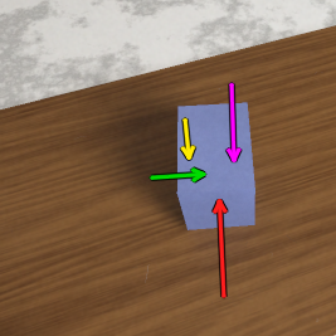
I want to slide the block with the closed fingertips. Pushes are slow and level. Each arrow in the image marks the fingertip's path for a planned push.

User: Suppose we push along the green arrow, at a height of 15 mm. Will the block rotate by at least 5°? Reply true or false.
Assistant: false
